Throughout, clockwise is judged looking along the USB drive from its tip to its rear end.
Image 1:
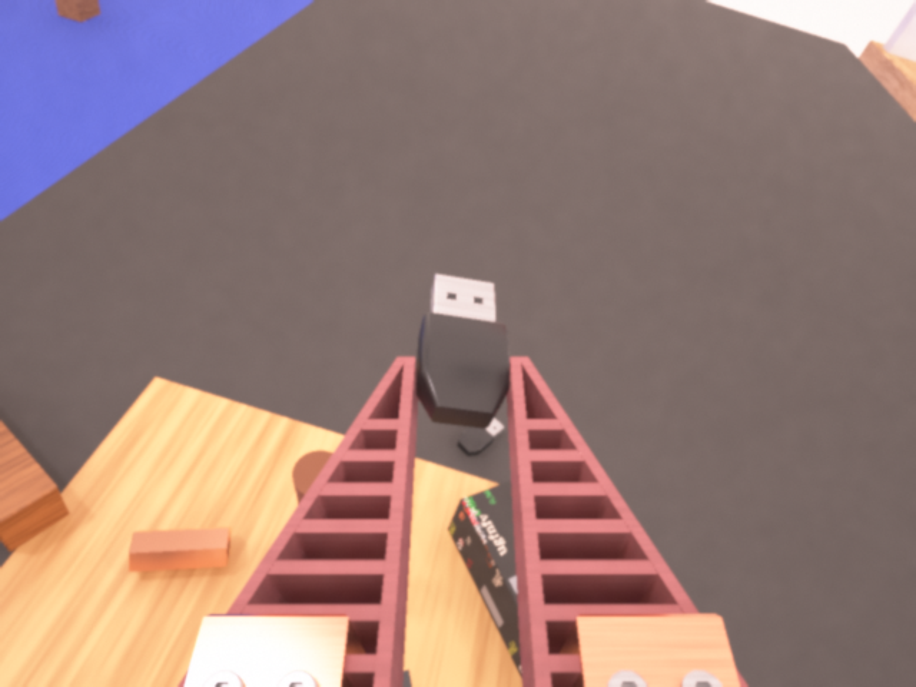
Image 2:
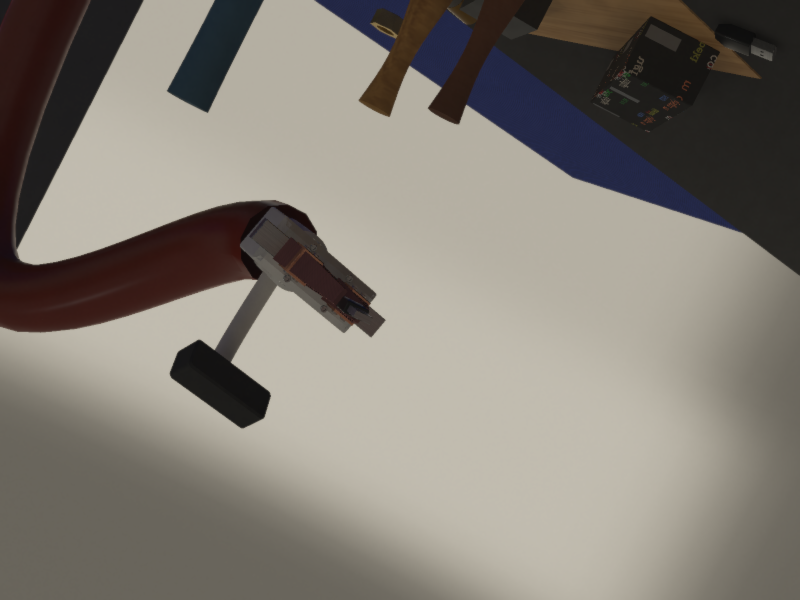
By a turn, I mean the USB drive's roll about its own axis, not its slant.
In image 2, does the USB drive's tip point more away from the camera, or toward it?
toward

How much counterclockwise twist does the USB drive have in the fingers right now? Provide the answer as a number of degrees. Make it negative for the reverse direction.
12.7

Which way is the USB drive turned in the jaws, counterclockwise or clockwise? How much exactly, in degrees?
12.7° counterclockwise
